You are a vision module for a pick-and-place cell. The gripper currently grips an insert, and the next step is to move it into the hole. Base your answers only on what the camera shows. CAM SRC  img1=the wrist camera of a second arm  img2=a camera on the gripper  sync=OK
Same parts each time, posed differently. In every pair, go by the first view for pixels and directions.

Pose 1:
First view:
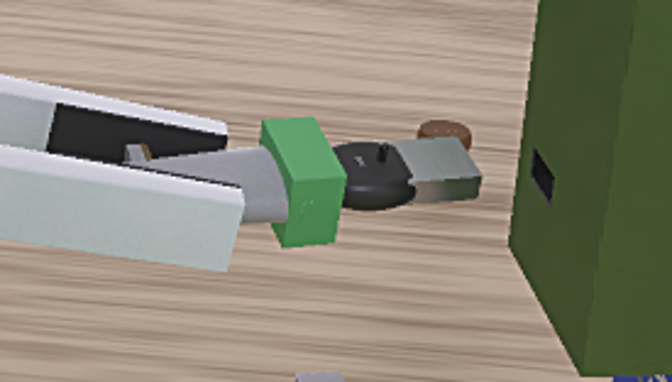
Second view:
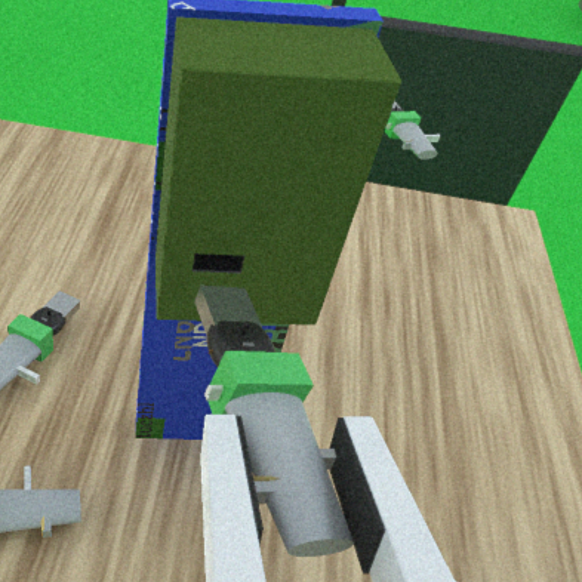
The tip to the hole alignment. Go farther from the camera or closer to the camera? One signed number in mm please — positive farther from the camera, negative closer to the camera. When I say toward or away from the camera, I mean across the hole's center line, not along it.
-0.3

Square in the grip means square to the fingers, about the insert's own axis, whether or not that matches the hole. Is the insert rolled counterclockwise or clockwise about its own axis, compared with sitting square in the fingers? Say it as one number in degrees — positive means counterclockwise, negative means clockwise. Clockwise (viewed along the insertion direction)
-12.4
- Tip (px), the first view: (467, 167)

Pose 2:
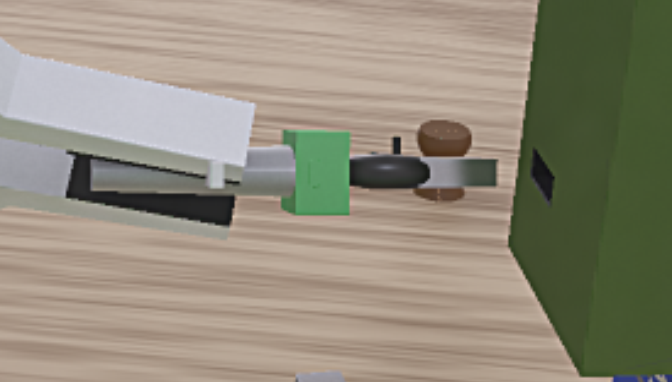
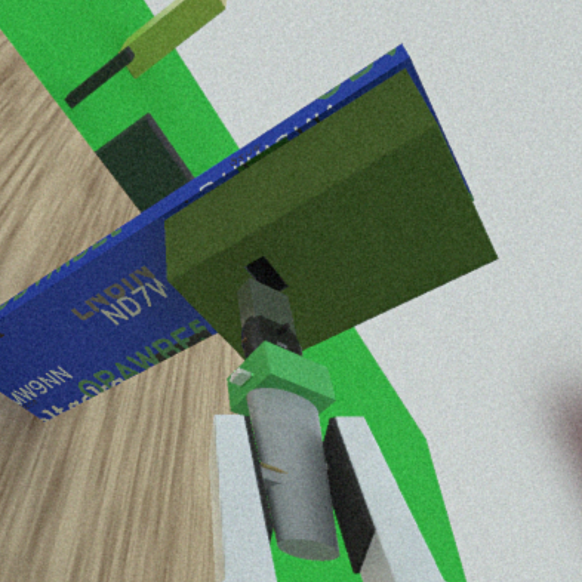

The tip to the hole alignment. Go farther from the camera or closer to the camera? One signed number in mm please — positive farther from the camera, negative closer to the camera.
-3.4

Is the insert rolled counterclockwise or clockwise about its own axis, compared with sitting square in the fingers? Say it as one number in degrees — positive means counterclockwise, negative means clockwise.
-27.6
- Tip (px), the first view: (488, 171)

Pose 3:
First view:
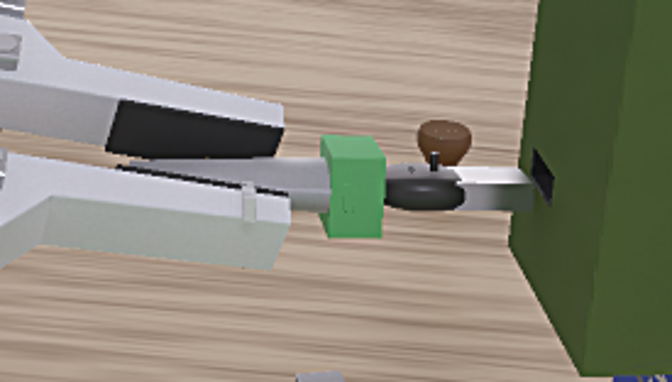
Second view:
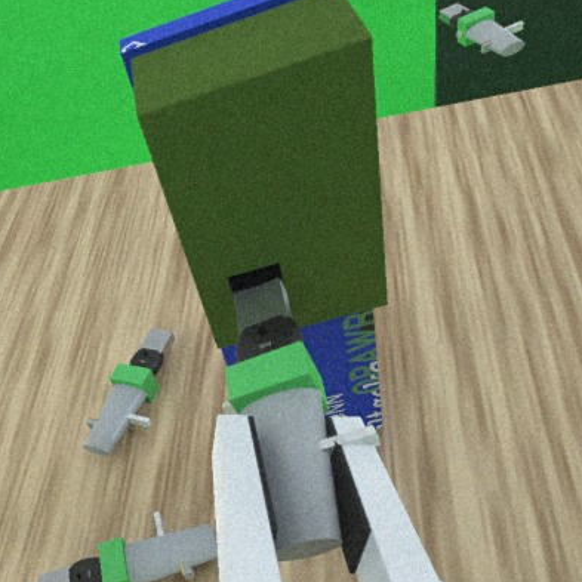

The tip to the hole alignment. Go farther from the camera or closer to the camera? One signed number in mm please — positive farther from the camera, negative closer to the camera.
-1.0

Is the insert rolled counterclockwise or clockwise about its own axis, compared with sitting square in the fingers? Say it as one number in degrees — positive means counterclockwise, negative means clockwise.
31.0
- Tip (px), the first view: (526, 189)

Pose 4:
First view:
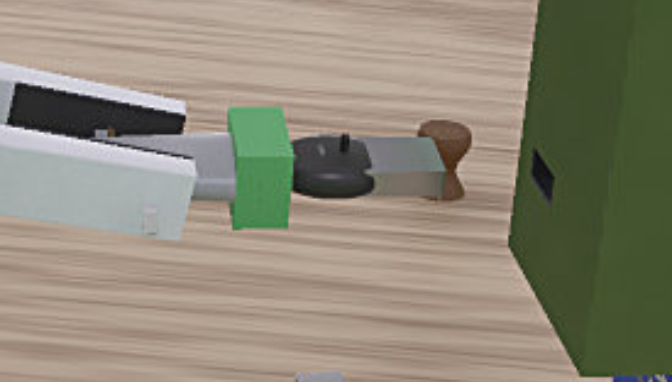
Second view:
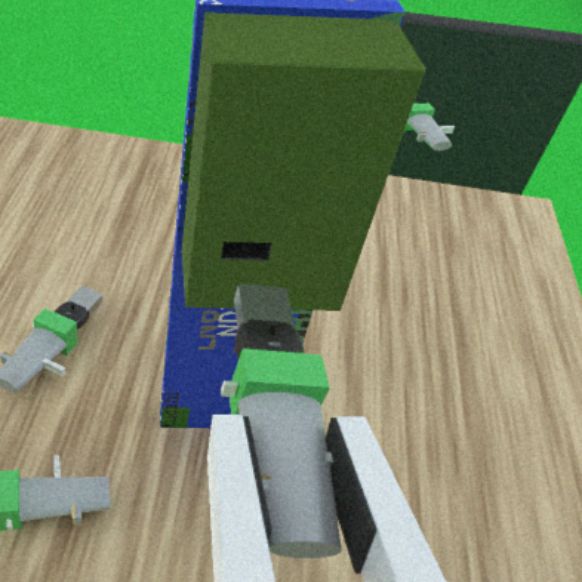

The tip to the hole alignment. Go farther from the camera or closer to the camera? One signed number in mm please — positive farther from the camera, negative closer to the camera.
1.9

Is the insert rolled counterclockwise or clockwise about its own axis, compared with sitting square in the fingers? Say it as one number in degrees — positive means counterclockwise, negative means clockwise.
-5.0
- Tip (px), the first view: (437, 166)

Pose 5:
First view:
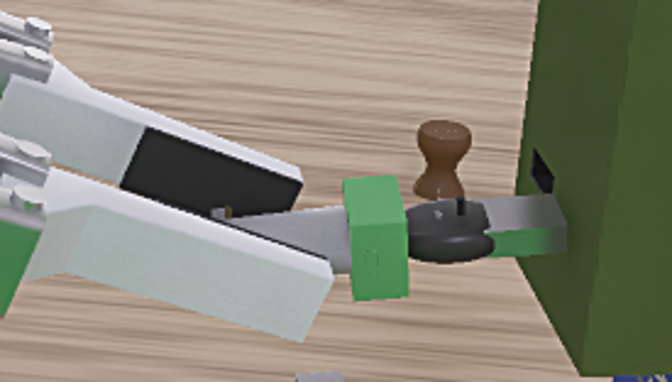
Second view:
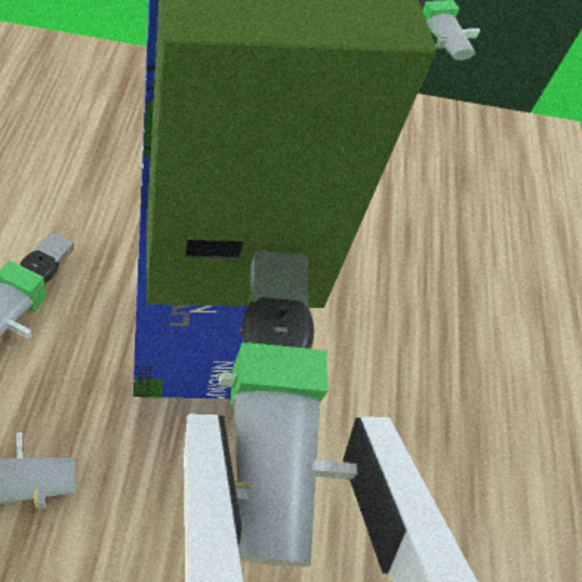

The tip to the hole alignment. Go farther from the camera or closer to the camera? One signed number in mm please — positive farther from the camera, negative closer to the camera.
13.4

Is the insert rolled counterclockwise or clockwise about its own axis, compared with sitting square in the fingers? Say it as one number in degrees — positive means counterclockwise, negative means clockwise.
0.3
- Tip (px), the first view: (560, 222)
